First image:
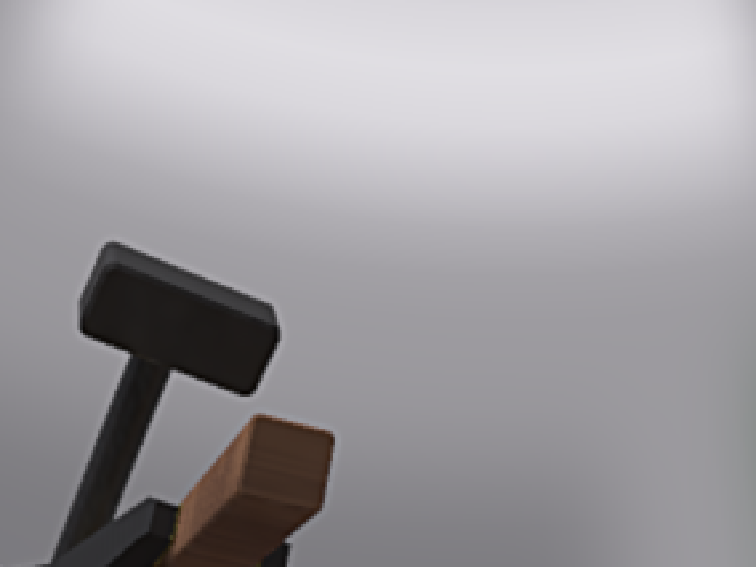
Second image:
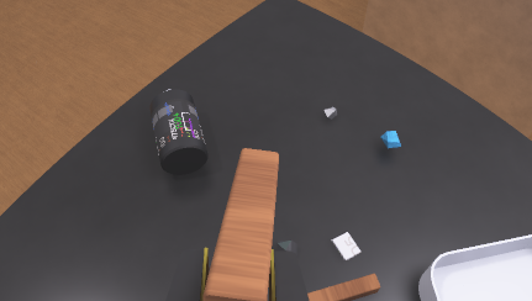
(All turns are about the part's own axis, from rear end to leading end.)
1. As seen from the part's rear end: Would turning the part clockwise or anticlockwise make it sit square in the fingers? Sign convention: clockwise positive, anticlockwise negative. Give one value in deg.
-4

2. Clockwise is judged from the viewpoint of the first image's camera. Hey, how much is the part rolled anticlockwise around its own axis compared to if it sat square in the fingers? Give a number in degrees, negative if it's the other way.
4

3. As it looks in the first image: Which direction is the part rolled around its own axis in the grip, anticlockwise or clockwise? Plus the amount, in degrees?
Anticlockwise, 4 degrees
